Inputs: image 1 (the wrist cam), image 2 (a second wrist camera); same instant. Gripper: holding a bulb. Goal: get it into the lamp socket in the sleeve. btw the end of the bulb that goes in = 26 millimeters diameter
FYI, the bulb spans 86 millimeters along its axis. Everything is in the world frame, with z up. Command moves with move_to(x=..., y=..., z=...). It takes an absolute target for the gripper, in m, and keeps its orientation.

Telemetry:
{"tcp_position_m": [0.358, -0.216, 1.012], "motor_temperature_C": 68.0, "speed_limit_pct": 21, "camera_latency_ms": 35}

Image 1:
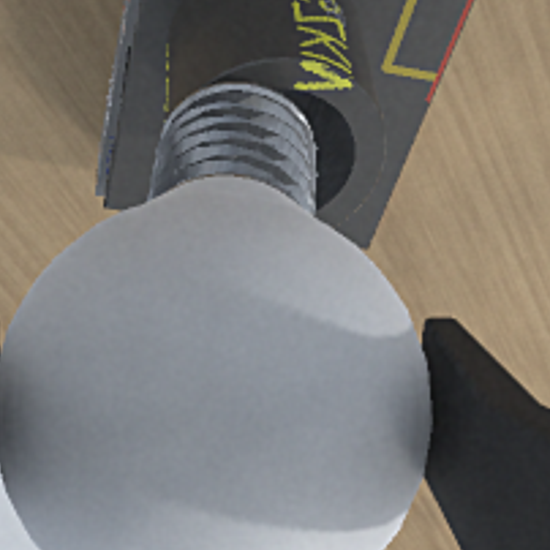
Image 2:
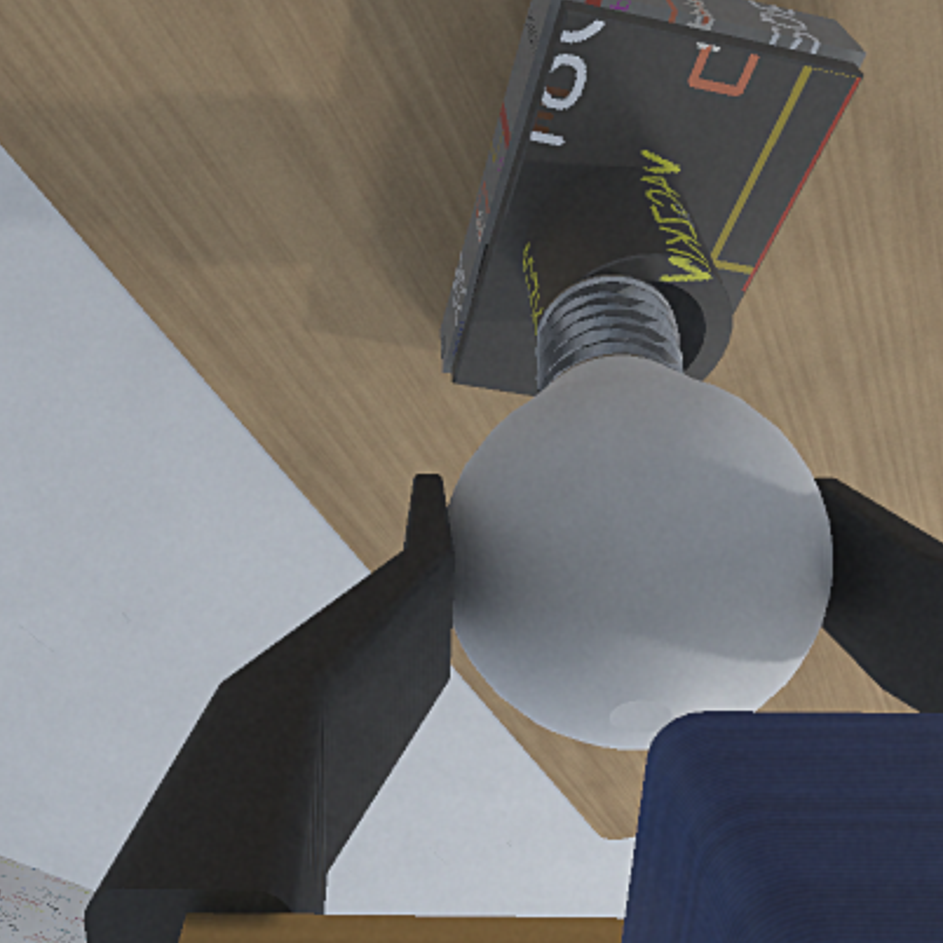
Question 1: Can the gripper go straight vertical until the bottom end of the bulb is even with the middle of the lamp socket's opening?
move_to(x=0.358, y=-0.216, z=1.011)
